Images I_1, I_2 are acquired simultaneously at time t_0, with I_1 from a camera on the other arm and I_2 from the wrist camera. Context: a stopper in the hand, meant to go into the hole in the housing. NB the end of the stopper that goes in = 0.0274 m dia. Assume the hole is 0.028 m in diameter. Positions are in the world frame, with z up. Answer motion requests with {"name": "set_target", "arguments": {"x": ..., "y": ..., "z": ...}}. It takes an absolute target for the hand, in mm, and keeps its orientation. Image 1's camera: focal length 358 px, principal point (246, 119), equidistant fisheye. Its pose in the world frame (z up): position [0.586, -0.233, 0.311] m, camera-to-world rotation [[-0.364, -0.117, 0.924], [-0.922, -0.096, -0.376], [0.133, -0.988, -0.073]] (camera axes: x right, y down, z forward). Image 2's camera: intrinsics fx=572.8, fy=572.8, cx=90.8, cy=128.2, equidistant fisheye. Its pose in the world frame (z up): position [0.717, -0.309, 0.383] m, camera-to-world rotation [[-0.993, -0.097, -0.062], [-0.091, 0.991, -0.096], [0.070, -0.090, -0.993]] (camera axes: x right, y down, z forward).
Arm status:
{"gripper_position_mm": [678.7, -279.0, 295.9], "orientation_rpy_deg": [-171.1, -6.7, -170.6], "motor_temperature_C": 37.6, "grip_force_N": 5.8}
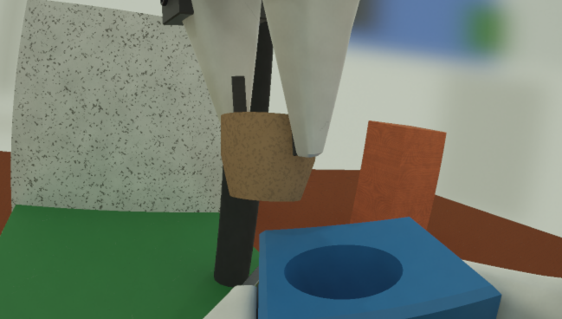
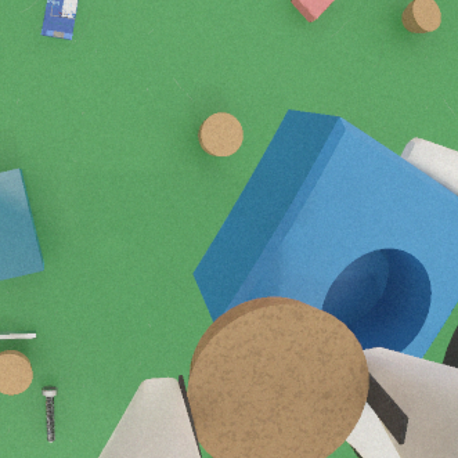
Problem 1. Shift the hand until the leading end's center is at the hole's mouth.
{"name": "set_target", "arguments": {"x": 647.5, "y": -286.5, "z": 288.1}}
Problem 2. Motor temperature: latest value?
37.6 C
